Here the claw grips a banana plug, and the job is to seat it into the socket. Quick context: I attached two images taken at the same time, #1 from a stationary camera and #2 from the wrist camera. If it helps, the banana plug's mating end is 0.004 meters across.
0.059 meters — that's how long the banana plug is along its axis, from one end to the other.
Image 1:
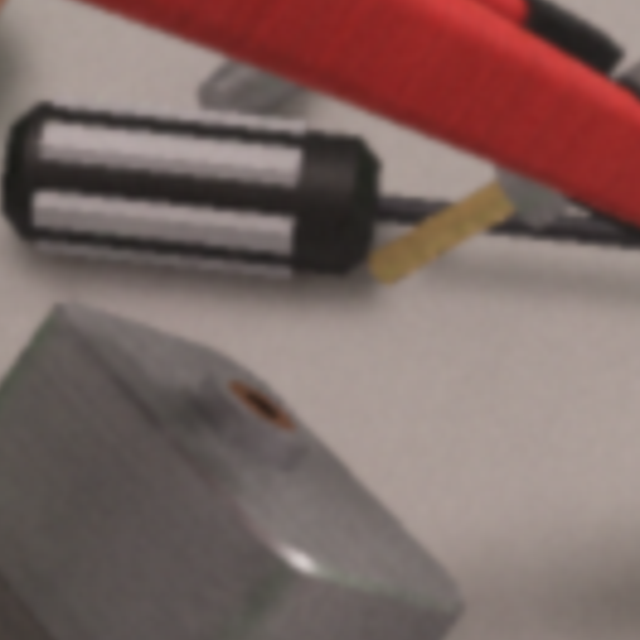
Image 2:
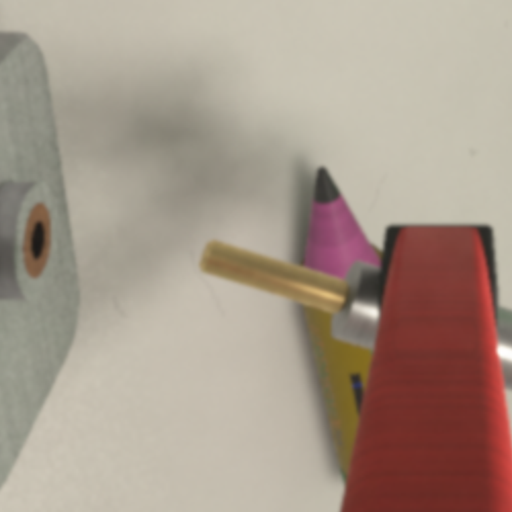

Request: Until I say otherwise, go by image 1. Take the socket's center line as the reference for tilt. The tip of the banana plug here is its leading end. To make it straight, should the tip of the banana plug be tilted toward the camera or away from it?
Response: The tip should be tilted 11.1° toward the camera.
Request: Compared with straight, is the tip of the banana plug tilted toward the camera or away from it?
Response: The tip is tilted 11.1° away from the camera.
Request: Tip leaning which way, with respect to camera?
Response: Away from the camera.
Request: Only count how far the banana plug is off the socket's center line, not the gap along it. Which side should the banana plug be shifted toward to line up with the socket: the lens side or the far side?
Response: the far side
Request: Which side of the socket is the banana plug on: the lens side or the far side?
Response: the lens side
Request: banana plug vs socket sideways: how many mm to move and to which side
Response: 1.7 mm, left
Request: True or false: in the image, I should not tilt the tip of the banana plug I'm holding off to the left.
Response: True
